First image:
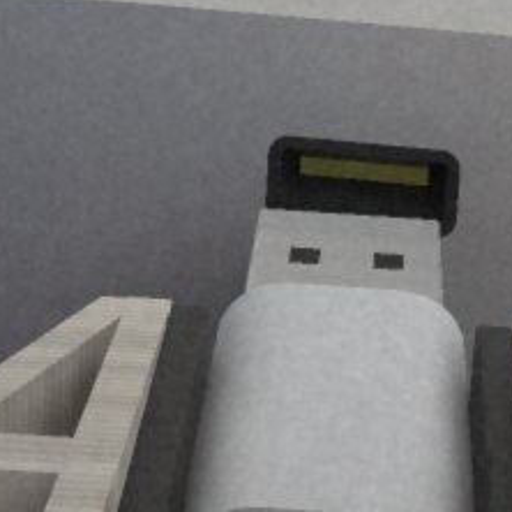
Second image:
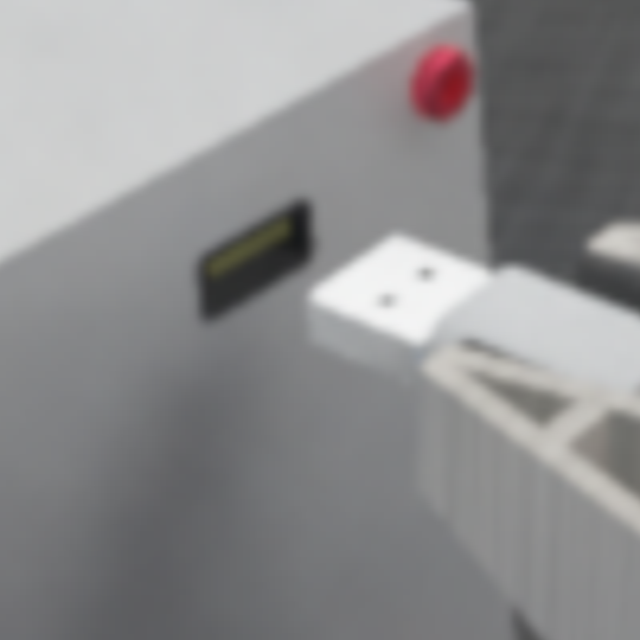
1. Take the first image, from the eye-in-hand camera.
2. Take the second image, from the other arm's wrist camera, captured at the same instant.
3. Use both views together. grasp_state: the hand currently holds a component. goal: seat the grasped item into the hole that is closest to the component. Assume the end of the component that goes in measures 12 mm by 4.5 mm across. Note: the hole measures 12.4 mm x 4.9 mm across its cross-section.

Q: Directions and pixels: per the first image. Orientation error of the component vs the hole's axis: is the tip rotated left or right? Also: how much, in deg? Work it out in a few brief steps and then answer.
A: Tip at (347, 243)
20 mm back along its center line: (334, 439)
If it were straight, that would be at (308, 407)
The difference has a component of 32.5 px right
At about 18.65 px/mm, that's 32.5 / 18.65 = 1.7 mm
Its rear end leans asin(1.7 / 20) = 5° that way, so its tip points left
Answer: Left, 5°
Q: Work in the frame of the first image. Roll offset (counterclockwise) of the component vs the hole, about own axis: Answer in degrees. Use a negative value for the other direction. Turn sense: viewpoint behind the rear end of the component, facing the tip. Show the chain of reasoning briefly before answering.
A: Across its tip, its midline runs from (258, 237) to (436, 249)
Matched to the hole, that would run from (258, 237) to (436, 248)
So it's rolled about 0°
Answer: 0
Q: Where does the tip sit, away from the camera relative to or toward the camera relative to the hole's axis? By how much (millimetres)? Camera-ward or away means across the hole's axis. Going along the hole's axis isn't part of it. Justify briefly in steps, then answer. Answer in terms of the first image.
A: The first image: tip at (347, 243), hole at (362, 186)
The second image: tip at (351, 288), hole at (256, 259)
Let g be the gap along the axis, d the offset away from the first image's camera, and s the offset to the right in the first image
s ≈ -0.1 mm
In the first image it looks 3.8 mm out along the axis: 0.4 g + 0.92 d = 3.8
In the second image it looks 8.3 mm out along the axis: 0.77 g + 0.31 d + 0.56 s = 8.3
Solving: g = 11.1 mm, d = -0.7 mm
Answer: Toward, 0.7 mm
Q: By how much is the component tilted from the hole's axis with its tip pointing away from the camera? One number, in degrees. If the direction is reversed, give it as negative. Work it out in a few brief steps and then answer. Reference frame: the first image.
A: If it were straight, the component would be seen about 26° from end-on
It's seen about 30° from end-on
Its rear end leans 30 - 26 = 4° away from the camera, so its tip points toward the camera
Answer: -4
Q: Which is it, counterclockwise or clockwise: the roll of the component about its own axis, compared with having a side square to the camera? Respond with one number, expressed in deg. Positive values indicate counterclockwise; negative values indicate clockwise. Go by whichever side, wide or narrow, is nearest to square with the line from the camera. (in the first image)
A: 0
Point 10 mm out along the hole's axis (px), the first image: (348, 246)
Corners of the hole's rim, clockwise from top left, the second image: (202, 263), (303, 205), (308, 256), (208, 314)
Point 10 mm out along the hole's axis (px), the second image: (343, 292)
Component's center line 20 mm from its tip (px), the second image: (548, 368)
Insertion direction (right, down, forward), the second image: [-0.74, -0.26, 0.62]
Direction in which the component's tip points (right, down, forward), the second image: [-0.79, -0.31, 0.52]
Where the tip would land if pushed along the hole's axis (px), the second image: (255, 252)
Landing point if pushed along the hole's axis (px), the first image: (363, 177)
